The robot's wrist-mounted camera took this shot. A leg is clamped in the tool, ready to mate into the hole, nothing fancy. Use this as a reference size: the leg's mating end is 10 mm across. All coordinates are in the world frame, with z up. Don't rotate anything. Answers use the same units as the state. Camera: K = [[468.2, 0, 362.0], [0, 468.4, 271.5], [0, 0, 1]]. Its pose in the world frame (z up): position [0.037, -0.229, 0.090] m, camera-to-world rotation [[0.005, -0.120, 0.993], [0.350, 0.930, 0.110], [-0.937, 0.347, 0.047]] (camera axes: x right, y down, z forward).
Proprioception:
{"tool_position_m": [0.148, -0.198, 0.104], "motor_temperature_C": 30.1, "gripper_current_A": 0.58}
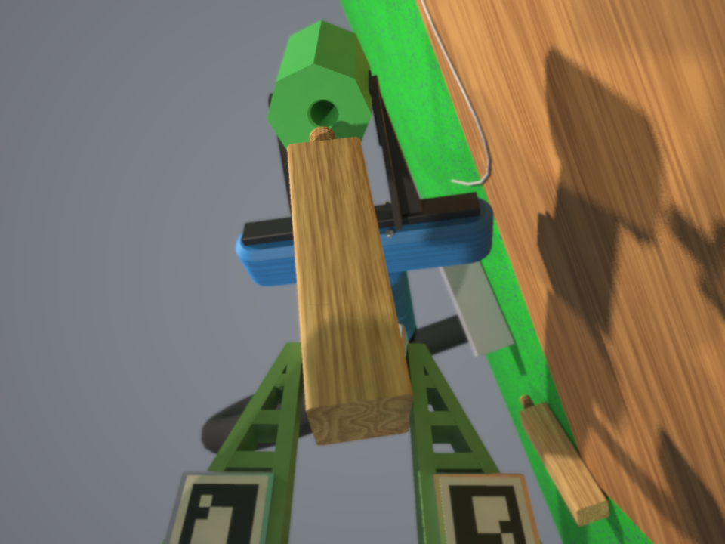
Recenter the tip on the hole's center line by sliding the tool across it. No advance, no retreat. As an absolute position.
[0.146, -0.200, 0.103]
